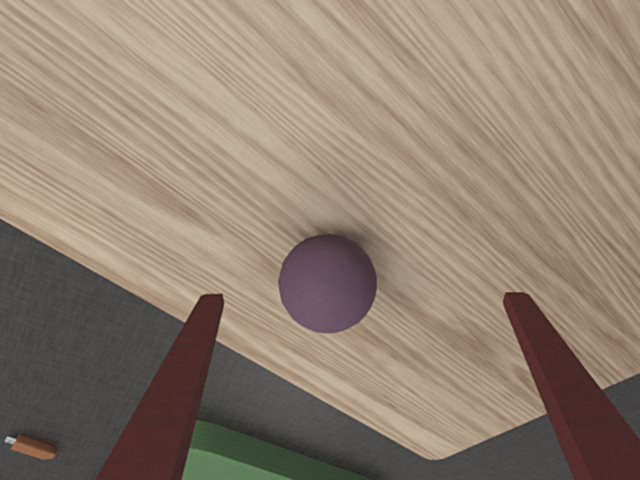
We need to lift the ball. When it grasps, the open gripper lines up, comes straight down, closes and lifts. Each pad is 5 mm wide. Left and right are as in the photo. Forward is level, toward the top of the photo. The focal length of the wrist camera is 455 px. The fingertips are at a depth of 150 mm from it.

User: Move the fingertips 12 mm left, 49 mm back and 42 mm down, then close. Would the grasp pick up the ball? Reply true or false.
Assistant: false

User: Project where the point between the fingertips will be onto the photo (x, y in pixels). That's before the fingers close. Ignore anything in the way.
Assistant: (325, 308)
